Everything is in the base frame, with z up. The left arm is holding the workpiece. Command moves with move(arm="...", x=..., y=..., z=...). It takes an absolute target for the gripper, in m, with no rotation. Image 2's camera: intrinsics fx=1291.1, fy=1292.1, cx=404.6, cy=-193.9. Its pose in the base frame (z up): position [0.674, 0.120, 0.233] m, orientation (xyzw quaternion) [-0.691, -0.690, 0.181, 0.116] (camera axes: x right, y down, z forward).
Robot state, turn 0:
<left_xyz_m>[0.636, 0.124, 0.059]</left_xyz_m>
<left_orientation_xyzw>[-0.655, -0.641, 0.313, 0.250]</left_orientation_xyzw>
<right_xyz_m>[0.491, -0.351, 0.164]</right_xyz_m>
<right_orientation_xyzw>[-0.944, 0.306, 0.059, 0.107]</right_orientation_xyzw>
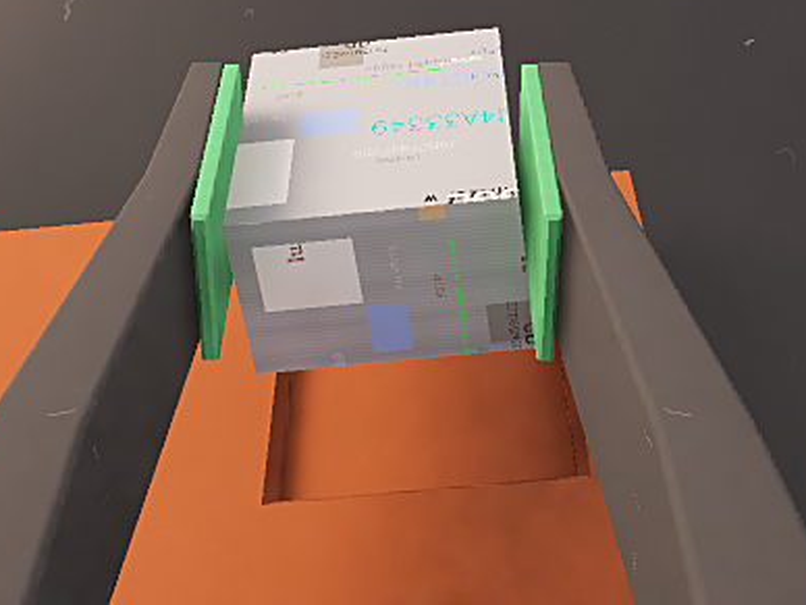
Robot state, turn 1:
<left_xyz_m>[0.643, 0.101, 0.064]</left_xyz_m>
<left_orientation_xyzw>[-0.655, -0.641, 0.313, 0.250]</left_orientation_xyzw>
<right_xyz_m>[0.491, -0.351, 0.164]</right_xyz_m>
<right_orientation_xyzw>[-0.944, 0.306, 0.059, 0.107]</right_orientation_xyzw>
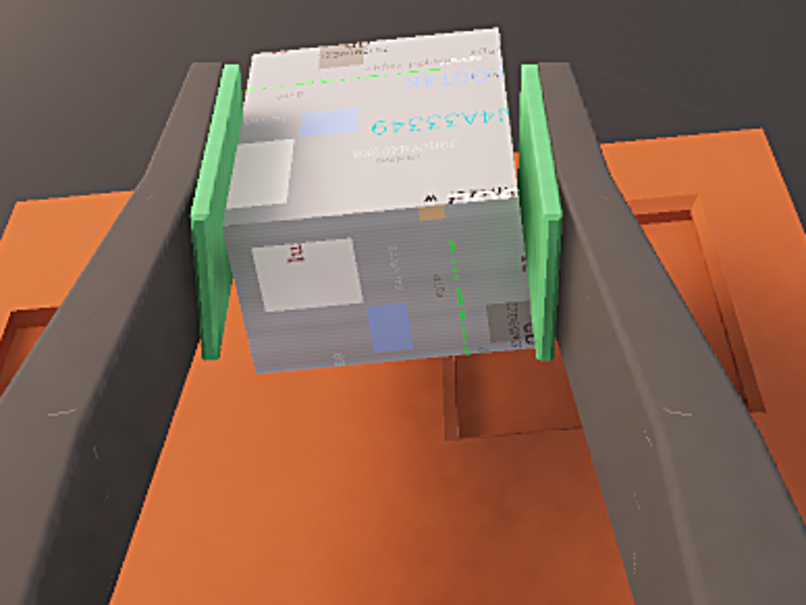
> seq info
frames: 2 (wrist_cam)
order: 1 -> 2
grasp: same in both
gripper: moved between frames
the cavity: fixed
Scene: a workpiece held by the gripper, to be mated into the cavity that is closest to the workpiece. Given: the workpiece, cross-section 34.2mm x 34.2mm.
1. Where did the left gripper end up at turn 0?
[0.636, 0.124, 0.059]
